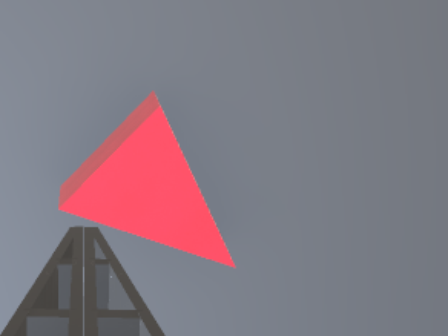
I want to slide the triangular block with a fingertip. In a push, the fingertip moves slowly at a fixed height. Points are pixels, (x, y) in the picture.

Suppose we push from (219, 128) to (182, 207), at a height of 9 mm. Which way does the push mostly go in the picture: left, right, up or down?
down

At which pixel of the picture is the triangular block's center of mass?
(149, 185)

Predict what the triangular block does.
It slides, and turns clockwise by about 30° (seen from above).
